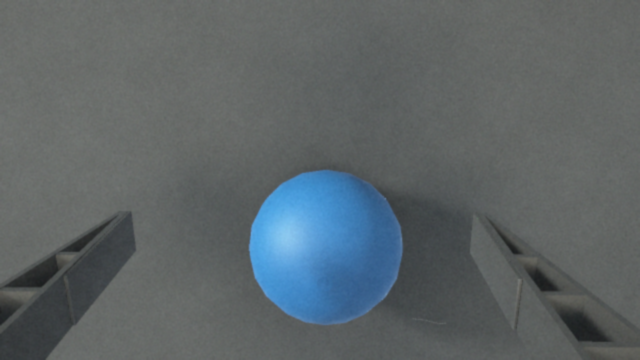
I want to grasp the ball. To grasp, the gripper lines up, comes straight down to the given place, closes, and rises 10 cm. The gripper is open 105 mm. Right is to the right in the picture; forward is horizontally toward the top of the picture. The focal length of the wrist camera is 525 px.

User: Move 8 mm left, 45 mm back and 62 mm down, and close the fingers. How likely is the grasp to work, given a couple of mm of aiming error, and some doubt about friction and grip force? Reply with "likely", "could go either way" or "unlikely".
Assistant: likely

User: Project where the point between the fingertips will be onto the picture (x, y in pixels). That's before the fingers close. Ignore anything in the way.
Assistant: (292, 266)

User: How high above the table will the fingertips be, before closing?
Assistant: 41 mm
